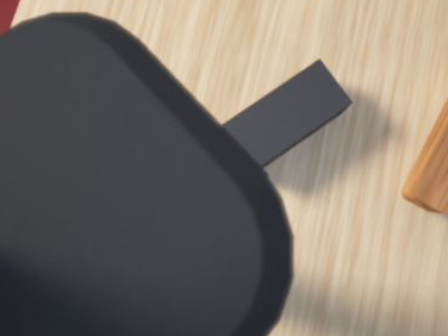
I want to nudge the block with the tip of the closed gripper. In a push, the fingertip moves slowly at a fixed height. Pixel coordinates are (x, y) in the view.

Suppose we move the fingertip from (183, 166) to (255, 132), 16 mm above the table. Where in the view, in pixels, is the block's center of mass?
(283, 120)

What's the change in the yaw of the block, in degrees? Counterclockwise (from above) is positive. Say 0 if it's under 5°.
0
